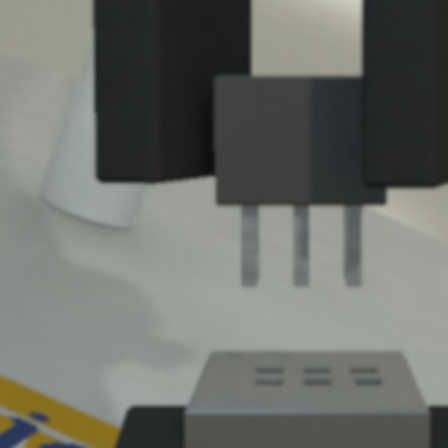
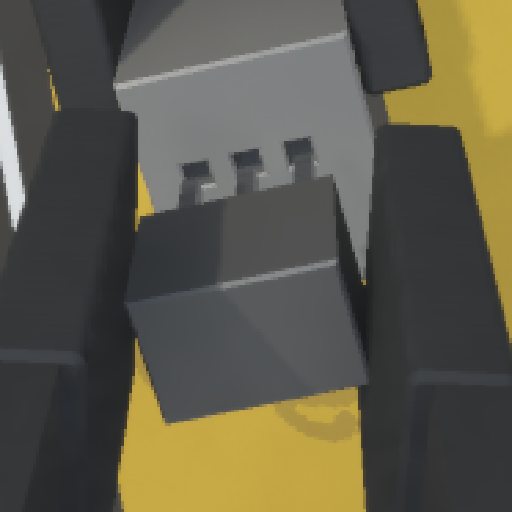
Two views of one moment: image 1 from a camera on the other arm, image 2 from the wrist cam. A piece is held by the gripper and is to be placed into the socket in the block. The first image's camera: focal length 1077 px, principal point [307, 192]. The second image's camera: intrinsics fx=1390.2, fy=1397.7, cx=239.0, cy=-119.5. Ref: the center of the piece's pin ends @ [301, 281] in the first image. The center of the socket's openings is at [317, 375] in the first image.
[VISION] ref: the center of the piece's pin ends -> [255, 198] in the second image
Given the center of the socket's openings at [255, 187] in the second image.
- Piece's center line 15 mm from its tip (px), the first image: [301, 131]
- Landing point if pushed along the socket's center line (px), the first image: [301, 386]
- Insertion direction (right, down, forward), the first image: [0.00, 1.00, 0.06]
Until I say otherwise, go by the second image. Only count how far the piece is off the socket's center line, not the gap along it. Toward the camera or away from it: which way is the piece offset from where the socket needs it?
Toward
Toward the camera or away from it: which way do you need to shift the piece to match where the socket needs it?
Away
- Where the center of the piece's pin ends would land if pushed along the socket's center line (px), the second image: [257, 138]
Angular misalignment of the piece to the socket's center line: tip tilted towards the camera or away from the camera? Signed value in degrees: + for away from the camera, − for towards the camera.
+0.2
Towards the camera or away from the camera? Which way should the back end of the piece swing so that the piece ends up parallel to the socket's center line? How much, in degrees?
0.2° away
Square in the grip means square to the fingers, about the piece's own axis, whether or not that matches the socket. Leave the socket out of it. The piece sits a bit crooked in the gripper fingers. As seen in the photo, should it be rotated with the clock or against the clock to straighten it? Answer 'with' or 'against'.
with
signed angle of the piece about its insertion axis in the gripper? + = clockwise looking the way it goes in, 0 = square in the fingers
-17.1°
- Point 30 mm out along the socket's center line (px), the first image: [317, 89]
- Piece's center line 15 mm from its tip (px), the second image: [251, 303]
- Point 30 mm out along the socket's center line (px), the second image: [246, 398]
